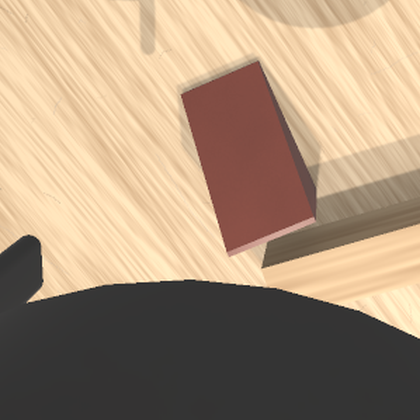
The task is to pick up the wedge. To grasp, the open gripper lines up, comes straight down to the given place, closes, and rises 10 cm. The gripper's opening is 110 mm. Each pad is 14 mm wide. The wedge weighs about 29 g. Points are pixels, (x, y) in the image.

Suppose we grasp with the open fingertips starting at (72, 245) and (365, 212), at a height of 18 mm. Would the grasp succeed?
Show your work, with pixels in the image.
Way in: clear.
The fingers overlap it by 12 mm from their tips.
Width at the pads: 32 mm
Once gripped, the pads press on it head-on.
Weight: about 29 g
Center of mass: (255, 167), 19 mm horizontally from the middle of where it's gripped
The pads can hold that.
Answer: Yes.
